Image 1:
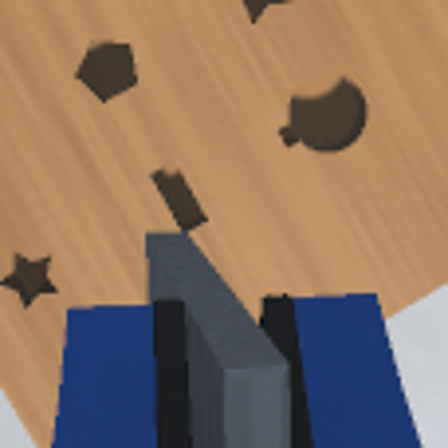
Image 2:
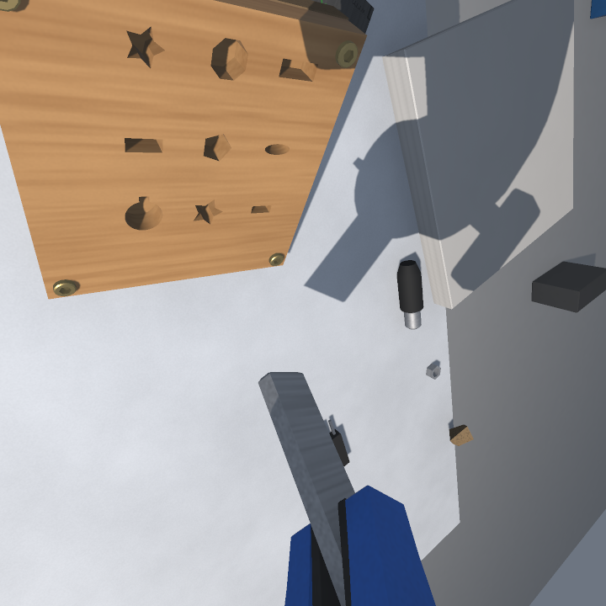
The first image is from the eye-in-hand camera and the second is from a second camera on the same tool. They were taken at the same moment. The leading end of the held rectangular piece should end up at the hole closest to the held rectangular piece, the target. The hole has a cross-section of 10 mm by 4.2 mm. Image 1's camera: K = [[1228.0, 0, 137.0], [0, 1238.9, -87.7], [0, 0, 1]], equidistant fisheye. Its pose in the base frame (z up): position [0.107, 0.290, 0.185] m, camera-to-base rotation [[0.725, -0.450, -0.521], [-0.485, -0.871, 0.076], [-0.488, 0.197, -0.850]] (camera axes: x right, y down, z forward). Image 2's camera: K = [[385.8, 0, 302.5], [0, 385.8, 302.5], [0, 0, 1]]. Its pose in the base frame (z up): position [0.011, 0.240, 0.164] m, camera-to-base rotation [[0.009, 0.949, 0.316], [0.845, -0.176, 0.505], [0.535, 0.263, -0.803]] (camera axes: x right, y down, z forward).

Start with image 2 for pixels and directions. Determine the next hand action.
Tilt the held rectangular piece's rear end 4 degrees right and 3 degrees toward the camera, pivoting on its tip. Twist it 27 degrees counterclockwise, as seen from its rear end. Shift the held rectangular piece 5.6 mm left and 0.5 mm toward the camera. Then slide it straight in.
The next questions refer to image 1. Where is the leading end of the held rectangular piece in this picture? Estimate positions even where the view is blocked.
(167, 286)
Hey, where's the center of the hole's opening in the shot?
(179, 197)
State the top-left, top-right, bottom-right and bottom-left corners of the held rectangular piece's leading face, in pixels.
(151, 238), (178, 236), (181, 333), (155, 334)
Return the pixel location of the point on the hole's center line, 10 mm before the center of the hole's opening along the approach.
(182, 207)
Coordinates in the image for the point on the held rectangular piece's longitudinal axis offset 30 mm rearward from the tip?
(226, 395)
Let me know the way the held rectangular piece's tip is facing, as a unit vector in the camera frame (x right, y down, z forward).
[-0.09, 0.09, 0.99]
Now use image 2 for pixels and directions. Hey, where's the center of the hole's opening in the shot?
(144, 145)
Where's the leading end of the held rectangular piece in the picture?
(280, 375)
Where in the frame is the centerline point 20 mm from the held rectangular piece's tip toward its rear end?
(325, 485)
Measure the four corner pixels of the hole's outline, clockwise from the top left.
(124, 138), (163, 139), (162, 152), (125, 152)
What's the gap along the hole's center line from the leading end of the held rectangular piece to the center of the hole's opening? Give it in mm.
78.6 mm
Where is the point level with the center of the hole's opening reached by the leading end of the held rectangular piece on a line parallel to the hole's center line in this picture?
(164, 140)
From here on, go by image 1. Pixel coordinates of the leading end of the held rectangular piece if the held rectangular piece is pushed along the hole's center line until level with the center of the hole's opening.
(150, 171)
